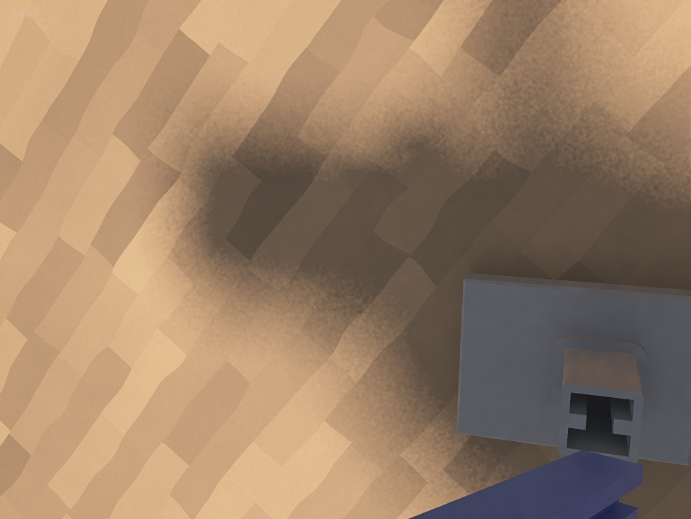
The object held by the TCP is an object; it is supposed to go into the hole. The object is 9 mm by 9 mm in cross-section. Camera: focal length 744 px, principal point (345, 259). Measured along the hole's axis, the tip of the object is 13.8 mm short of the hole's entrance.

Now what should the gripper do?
Swing the object's back end 16° to the right and 16° further from the camera, pivoting on its tip. Move the object 0.7 mm to the left and 4.3 mm nearer to the camera. Then slide it straight in.
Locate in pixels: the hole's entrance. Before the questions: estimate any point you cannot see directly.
(599, 424)
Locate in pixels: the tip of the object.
(608, 487)
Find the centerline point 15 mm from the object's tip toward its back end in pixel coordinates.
(576, 506)
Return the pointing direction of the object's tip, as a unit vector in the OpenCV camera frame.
[0.57, 0.09, 0.82]
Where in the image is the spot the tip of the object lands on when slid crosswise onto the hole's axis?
(601, 460)
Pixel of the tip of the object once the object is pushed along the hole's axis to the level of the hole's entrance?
(605, 449)
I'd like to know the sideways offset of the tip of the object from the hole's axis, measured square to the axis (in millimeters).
4.4
